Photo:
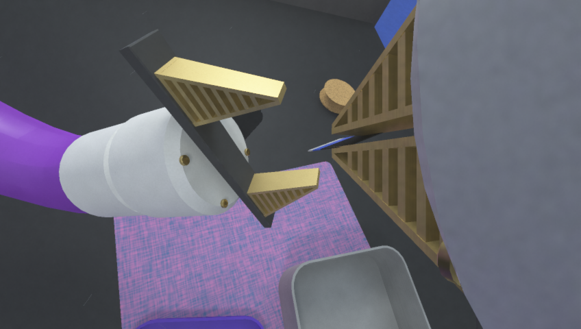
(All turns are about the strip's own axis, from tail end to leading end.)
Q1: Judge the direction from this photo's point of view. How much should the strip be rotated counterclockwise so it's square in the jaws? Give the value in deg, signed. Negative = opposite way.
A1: -20
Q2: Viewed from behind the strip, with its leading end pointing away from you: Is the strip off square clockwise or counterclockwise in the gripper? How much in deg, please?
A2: Counterclockwise, 20°
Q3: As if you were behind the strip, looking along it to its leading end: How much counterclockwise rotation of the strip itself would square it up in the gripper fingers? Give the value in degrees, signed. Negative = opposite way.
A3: -20
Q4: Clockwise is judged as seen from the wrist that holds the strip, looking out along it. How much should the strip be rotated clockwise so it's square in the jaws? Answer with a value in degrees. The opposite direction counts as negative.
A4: 20
